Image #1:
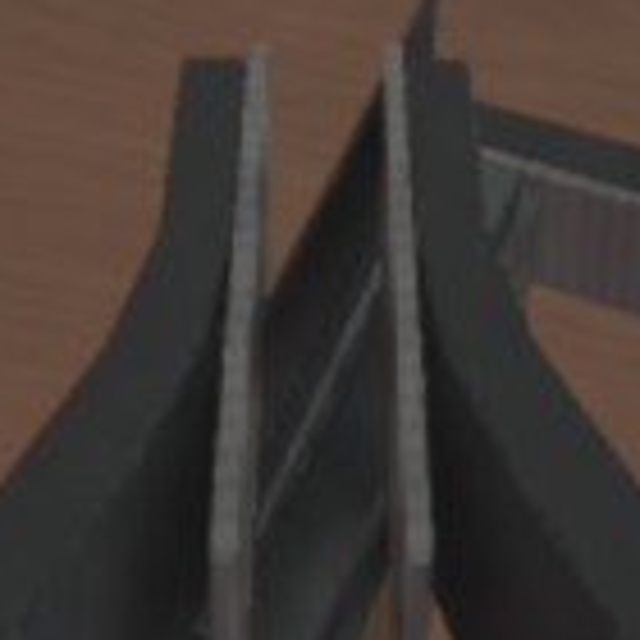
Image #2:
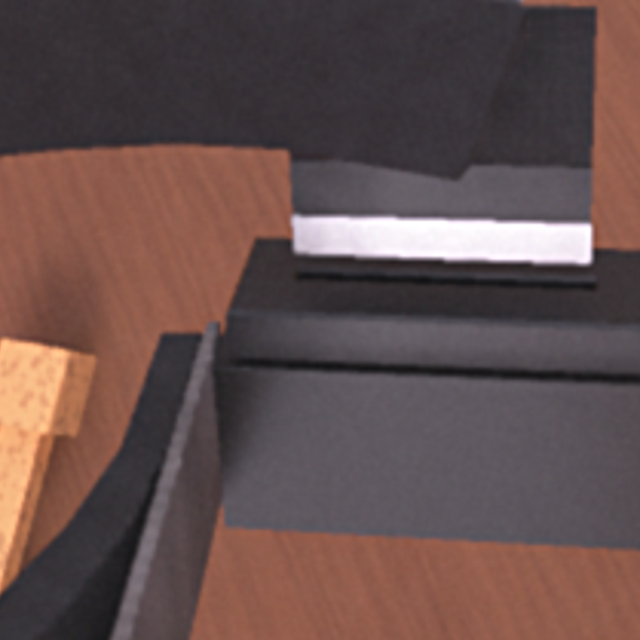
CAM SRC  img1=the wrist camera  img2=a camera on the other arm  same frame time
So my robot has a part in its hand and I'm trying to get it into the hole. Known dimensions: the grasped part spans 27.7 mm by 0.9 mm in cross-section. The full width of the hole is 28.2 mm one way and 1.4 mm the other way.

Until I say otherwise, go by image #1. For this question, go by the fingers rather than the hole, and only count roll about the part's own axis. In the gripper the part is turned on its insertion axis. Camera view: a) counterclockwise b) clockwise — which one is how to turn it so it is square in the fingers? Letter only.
a
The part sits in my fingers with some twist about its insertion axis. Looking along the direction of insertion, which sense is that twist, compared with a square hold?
Clockwise
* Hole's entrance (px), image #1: (343, 363)
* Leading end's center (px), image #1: (342, 349)
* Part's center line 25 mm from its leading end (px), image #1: (348, 153)
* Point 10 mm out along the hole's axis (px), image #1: (344, 292)
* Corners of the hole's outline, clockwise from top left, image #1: (412, 194), (429, 202), (262, 560), (243, 550)
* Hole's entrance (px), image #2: (444, 278)
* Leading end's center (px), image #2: (441, 255)
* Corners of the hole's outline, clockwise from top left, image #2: (298, 269), (594, 279), (595, 288), (296, 277)
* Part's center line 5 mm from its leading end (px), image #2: (440, 209)
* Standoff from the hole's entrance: 2.6 mm
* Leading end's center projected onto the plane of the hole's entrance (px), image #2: (441, 278)
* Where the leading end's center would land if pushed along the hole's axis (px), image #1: (341, 366)
